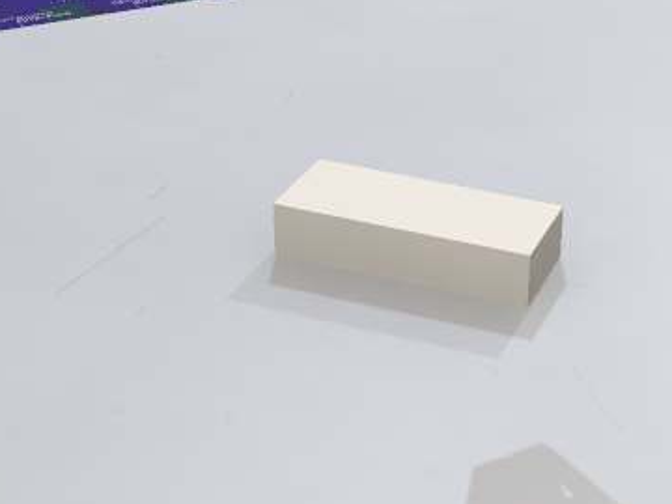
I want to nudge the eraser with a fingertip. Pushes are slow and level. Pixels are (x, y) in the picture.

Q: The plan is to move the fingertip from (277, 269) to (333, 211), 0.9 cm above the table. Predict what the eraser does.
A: It slides, and turns clockwise by about 25° (seen from above).
